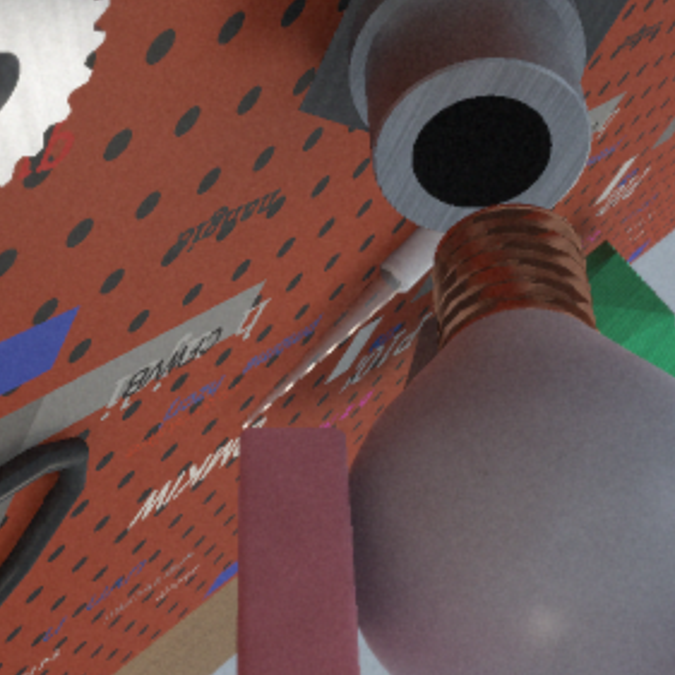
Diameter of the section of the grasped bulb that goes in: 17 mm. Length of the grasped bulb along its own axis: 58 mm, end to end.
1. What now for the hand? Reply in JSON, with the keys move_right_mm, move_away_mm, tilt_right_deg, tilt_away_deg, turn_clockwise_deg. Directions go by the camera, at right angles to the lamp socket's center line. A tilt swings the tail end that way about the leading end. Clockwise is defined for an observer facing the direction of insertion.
{"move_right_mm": -0.8, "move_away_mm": 3.5, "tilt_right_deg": 2, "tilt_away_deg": 0, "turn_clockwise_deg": 0}
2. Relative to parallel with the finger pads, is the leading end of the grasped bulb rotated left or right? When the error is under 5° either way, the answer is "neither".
neither
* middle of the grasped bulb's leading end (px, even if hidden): (506, 257)
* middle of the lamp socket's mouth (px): (481, 153)
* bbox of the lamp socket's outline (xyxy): [411, 95, 551, 208]
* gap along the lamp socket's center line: 23 mm
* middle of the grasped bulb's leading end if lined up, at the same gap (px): (503, 281)
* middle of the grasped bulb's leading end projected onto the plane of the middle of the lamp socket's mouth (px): (483, 130)
